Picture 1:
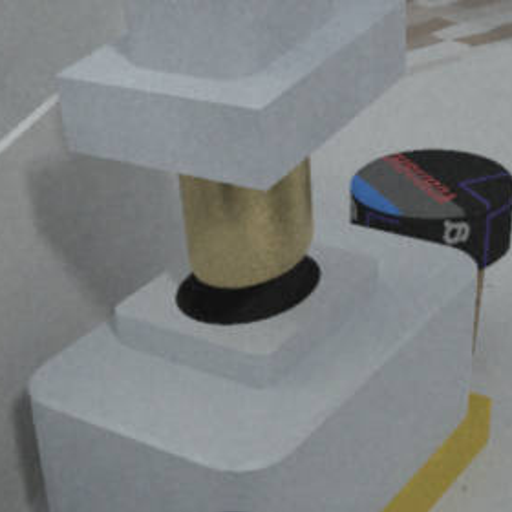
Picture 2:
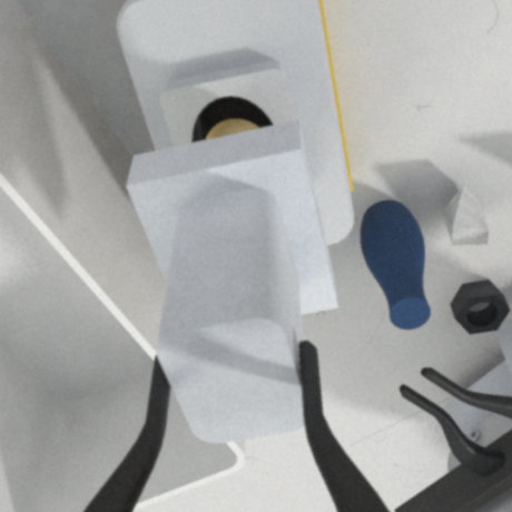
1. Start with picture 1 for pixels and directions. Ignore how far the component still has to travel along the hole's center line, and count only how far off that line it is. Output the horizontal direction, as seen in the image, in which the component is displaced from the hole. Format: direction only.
right
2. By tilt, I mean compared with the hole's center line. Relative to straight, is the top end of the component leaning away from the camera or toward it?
It leans 3 degrees toward the camera.
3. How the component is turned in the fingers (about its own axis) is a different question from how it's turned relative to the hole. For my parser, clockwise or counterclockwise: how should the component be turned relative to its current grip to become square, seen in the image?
clockwise
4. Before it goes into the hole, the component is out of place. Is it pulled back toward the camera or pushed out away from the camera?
Pulled back
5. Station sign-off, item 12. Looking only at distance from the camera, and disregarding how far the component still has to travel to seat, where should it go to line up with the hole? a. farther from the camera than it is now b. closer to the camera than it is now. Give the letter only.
a
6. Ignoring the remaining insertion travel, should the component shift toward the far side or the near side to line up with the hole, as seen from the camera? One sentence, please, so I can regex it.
It should shift toward the far side.
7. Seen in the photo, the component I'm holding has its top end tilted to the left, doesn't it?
Yes
